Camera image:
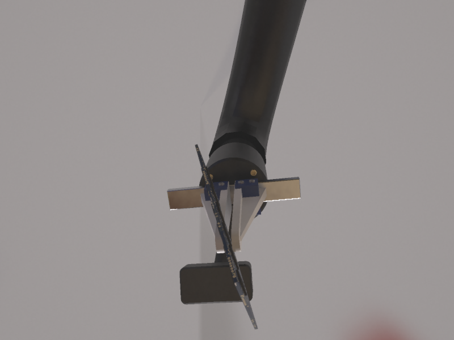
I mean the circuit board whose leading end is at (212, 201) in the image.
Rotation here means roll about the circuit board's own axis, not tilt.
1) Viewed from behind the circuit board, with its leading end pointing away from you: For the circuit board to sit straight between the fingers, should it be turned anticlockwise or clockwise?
anticlockwise
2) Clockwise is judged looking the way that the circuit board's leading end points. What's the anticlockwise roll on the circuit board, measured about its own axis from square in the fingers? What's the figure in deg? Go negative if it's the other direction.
-13
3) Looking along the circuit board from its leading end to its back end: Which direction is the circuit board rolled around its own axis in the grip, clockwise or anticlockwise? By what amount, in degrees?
anticlockwise, 13 degrees
